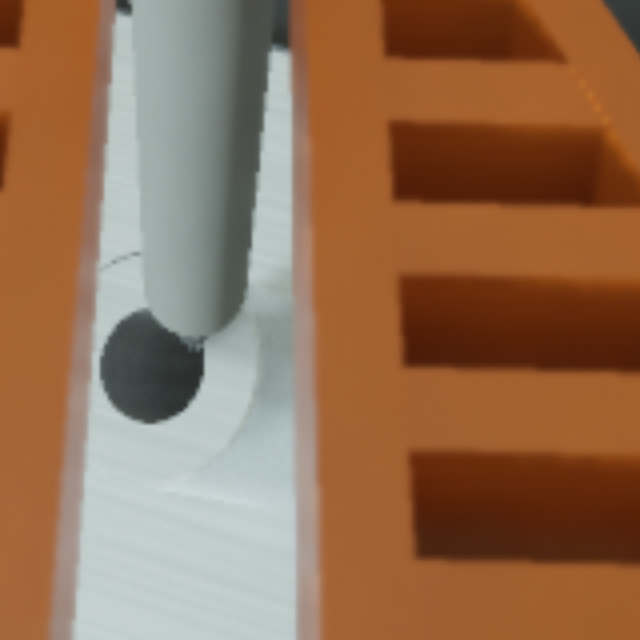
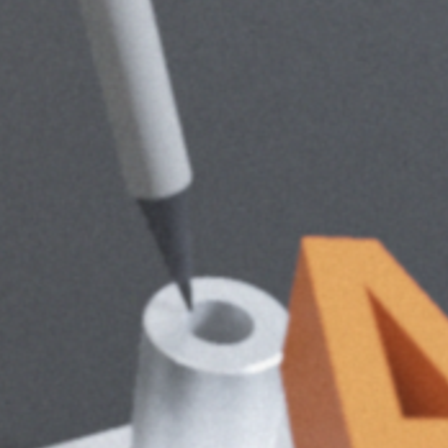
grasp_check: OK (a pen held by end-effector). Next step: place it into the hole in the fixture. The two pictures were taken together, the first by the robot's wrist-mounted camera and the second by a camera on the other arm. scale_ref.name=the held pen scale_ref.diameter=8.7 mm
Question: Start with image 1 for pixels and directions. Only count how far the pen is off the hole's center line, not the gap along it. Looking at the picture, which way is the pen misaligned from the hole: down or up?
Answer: Up

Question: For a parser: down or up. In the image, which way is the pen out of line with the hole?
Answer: up

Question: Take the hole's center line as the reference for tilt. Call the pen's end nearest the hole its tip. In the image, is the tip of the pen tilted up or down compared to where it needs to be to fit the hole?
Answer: down

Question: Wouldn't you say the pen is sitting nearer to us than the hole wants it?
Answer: Yes

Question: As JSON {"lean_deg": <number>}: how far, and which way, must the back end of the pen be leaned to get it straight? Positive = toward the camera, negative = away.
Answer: {"lean_deg": -14}

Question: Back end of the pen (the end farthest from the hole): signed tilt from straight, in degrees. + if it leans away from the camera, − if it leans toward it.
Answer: -14°
